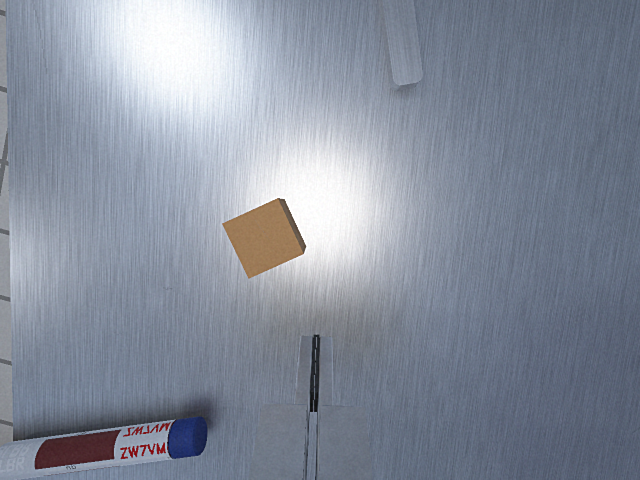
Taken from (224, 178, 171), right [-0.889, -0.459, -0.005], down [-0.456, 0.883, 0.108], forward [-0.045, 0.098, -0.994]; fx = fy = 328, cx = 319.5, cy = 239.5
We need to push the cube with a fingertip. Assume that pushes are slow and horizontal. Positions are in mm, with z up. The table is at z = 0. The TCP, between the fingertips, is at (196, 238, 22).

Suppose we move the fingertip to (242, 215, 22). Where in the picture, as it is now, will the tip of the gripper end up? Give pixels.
(251, 257)

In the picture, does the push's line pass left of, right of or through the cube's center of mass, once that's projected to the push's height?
Left of it

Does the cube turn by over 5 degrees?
Yes

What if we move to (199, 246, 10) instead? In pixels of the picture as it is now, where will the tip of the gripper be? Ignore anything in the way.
(304, 345)

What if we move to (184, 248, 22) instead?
(330, 373)

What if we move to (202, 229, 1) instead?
(315, 308)
